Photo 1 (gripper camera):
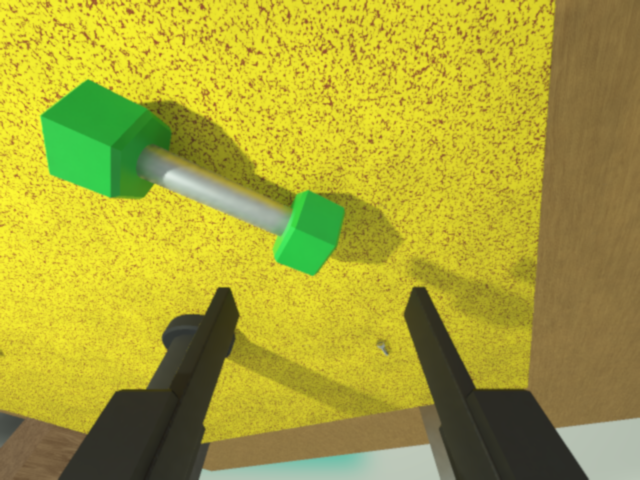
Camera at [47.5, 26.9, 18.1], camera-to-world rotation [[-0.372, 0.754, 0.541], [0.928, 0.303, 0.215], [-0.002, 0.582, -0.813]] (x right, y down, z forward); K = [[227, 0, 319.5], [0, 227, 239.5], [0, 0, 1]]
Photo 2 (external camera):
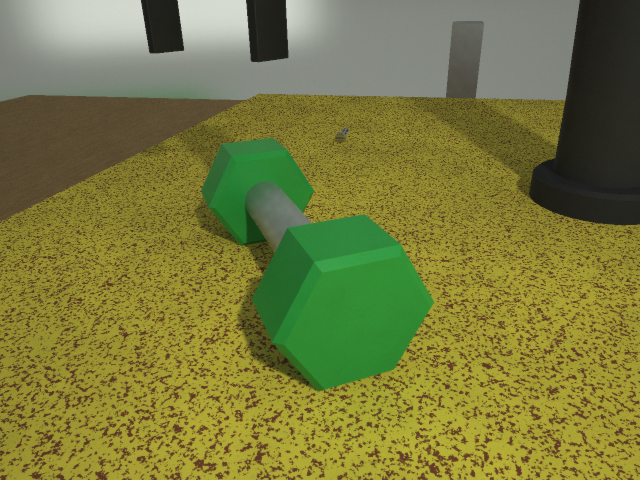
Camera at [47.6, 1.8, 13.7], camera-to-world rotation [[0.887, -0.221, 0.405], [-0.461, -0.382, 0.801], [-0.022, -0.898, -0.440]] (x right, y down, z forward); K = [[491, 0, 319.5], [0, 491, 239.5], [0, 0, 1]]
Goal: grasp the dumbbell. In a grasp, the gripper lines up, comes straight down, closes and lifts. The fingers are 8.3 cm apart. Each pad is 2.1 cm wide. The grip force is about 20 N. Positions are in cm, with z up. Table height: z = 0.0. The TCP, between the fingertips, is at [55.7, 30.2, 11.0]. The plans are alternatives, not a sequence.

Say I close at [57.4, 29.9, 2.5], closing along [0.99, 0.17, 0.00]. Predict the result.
It swings in the fingers, since they grip too far from its center of mass.

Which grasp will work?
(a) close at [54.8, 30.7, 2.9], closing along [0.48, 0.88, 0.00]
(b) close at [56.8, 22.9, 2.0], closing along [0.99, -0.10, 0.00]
(b)

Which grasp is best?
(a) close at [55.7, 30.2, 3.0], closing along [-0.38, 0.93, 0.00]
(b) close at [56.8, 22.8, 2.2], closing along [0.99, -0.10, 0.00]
(b)

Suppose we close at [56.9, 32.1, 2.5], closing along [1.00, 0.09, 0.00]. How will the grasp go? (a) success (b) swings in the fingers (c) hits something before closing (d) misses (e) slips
e

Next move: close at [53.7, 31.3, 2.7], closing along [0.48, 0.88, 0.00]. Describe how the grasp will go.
It slips out as the fingers close.

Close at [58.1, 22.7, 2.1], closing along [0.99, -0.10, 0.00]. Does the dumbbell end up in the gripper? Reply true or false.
true
